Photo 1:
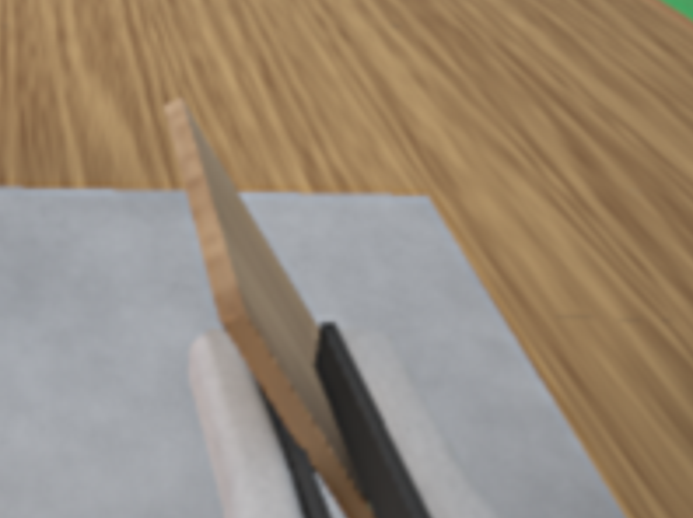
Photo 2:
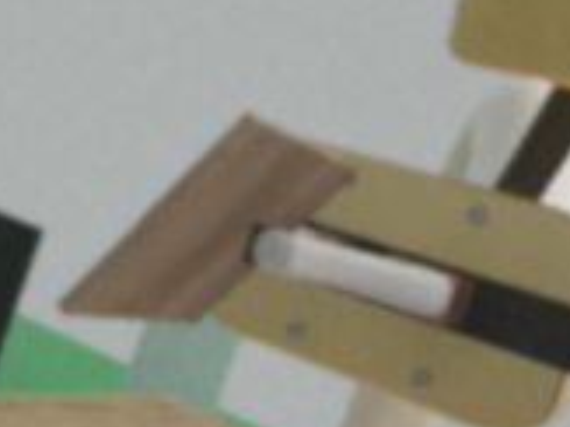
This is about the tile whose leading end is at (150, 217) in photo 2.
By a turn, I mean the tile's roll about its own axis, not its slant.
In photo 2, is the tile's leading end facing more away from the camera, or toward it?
toward
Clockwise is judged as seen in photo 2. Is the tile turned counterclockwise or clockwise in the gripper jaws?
clockwise
